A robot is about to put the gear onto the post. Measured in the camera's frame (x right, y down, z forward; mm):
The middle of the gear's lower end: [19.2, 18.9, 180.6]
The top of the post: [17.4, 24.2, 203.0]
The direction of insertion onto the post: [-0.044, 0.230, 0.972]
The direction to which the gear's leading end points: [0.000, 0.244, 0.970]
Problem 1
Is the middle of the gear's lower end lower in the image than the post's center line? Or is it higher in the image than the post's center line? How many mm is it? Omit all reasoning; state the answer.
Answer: 0 mm
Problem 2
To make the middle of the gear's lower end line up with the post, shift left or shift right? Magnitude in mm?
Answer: Left, 1 mm
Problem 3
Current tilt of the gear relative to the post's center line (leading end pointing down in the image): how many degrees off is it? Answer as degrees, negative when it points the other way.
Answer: +1
